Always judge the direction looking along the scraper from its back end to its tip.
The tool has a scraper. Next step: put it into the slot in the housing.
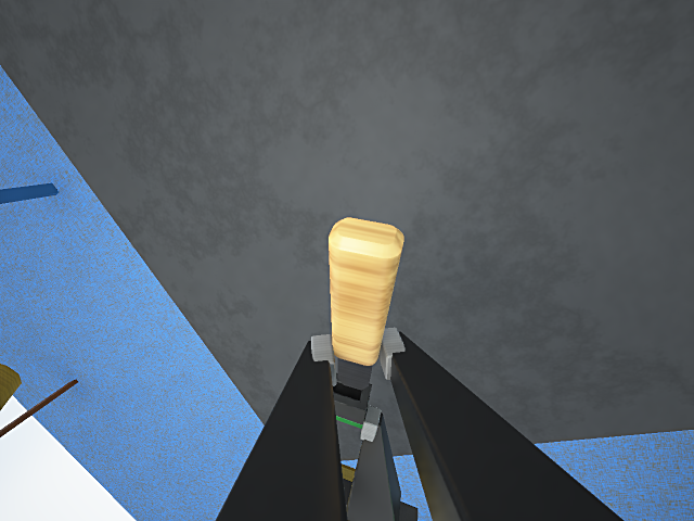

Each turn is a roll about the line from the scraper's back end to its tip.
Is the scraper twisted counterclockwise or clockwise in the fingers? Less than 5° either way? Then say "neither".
Clockwise
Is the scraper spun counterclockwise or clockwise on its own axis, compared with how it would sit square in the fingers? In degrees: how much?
Clockwise, 23°
